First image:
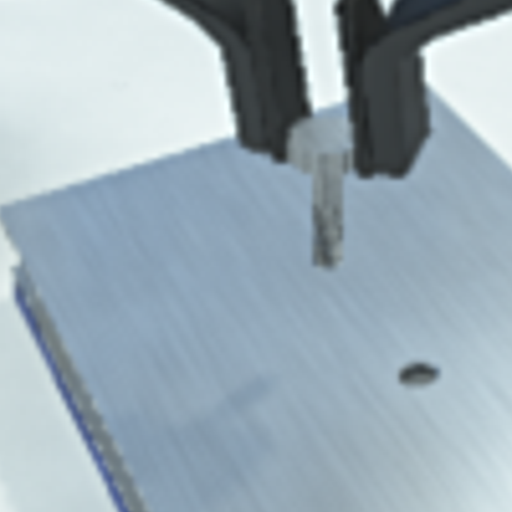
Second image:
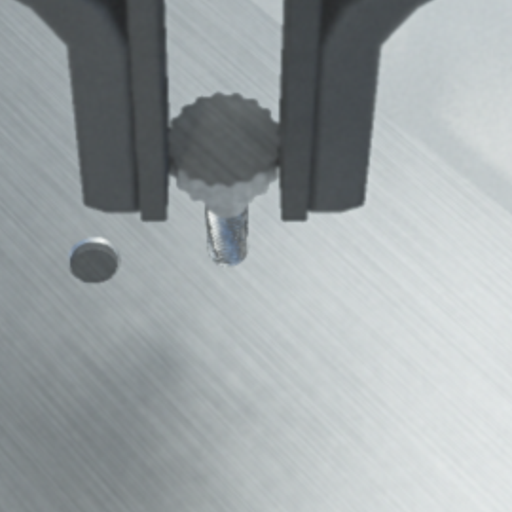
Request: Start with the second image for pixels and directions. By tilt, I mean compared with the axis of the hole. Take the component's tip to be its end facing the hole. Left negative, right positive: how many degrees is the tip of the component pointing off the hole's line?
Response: 6°
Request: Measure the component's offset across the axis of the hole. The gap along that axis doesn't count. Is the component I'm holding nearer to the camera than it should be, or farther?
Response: It's nearer than it should be.
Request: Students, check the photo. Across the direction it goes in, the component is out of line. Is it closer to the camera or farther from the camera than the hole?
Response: Closer
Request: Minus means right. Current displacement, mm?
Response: -13 mm
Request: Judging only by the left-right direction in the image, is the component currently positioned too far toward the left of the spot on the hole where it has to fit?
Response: No
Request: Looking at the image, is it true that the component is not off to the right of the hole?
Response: No
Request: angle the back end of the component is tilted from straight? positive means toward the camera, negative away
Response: +3°
